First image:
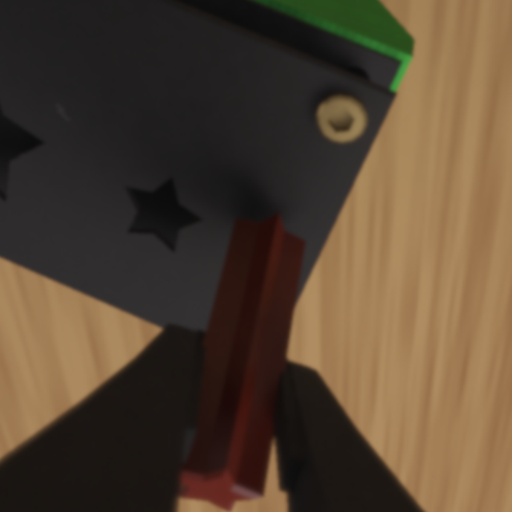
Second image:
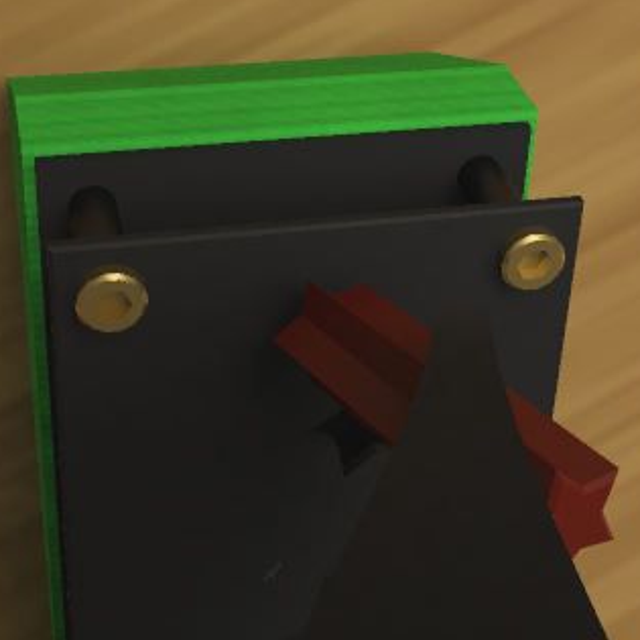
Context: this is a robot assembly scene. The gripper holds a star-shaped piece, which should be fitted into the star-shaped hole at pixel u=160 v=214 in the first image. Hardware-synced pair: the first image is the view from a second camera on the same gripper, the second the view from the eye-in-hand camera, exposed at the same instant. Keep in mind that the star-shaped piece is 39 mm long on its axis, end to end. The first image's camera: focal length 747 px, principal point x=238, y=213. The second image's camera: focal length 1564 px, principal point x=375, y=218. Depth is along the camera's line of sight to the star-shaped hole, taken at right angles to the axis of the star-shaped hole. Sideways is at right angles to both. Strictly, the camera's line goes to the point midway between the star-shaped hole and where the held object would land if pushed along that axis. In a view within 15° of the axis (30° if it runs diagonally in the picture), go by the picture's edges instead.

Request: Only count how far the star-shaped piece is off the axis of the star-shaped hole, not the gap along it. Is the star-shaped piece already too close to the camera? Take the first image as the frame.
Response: Yes

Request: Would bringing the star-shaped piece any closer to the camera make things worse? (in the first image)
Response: Yes

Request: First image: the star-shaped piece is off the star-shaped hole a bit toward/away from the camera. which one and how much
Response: toward, 8.9 mm

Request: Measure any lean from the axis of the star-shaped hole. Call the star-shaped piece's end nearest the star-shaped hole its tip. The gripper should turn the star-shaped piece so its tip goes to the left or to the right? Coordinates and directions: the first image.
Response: So the tip goes to the right.

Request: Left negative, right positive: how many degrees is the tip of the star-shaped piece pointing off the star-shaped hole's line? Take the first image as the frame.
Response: -10.4°

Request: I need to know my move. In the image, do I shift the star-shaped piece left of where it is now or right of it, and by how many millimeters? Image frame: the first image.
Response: Left of it, 15.6 mm

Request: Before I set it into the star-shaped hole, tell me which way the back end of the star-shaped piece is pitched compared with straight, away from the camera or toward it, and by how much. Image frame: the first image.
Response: Away from the camera by 15.6°

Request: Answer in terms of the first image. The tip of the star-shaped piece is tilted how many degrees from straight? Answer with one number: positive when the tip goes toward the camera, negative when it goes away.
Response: +15.6°
